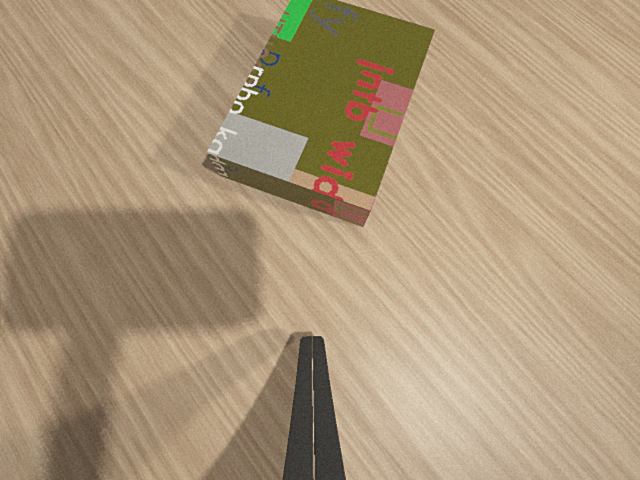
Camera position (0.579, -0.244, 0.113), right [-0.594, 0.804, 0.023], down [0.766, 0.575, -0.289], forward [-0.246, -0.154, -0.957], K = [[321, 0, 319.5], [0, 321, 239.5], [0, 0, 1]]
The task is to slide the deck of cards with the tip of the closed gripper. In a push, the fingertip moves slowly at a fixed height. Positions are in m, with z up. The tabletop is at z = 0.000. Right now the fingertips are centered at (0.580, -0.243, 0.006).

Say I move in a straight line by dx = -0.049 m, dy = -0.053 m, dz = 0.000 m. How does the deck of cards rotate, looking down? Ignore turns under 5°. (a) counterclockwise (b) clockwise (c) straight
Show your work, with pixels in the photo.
The push goes from (312, 339) to (277, 144).
In the photo, it goes mostly up.
The center of mass is at (328, 102).
The push's line passes left of the center of mass.
Pushing up, left of the center of mass, turns it clockwise.
Answer: b
